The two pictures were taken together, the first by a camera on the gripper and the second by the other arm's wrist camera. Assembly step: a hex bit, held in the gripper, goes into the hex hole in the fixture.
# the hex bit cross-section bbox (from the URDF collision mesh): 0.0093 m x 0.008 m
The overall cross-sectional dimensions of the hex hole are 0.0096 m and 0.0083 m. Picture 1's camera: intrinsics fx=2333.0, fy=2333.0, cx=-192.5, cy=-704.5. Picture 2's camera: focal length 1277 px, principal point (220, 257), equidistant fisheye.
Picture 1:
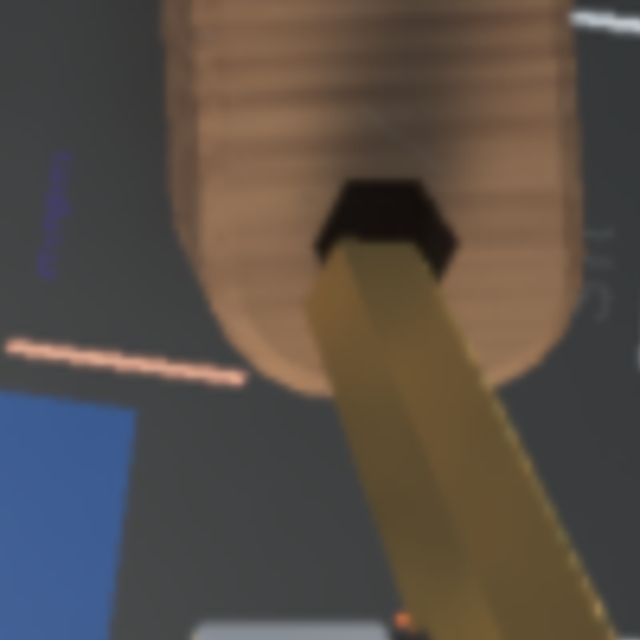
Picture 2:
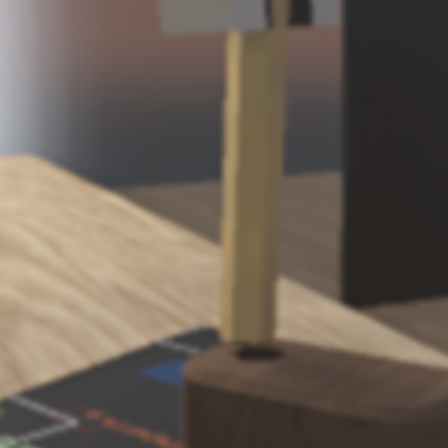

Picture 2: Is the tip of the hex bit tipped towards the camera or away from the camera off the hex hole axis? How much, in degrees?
Towards, 4°

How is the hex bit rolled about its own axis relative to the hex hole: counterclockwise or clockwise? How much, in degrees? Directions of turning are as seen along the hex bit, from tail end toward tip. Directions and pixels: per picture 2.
Clockwise, 2°

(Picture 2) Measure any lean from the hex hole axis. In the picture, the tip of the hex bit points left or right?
left

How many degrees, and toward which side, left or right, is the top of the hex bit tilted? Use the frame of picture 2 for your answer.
2 degrees, right

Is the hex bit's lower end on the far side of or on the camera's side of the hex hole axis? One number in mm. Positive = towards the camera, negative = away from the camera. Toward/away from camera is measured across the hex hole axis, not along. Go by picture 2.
-2.7

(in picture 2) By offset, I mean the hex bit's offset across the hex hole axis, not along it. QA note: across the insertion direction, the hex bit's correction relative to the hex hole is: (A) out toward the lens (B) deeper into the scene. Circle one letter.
A

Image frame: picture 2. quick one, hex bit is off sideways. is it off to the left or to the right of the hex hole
to the left

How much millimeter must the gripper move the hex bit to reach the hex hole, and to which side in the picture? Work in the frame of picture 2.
1.9 mm to the right

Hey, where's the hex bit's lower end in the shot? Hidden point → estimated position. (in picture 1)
(375, 303)

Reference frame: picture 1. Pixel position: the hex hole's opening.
(385, 245)

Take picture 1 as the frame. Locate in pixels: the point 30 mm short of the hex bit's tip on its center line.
(470, 530)

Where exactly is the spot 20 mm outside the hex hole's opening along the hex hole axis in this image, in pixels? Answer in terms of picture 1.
(474, 371)

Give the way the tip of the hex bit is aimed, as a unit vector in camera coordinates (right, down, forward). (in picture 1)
[0.08, 0.05, 1.00]

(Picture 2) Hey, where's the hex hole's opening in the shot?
(259, 353)

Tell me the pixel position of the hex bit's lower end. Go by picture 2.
(247, 340)

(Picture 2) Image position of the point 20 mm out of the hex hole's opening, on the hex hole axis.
(258, 232)

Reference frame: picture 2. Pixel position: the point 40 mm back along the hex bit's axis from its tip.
(255, 93)

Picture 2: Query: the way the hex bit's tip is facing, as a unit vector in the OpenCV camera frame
[-0.03, 0.99, 0.15]

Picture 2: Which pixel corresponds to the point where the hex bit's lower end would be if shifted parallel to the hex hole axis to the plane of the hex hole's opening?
(247, 349)

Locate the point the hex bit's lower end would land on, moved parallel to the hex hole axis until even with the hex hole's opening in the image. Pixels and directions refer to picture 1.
(369, 294)

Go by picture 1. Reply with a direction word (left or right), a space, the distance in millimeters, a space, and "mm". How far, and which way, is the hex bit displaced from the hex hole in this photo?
left 1.1 mm
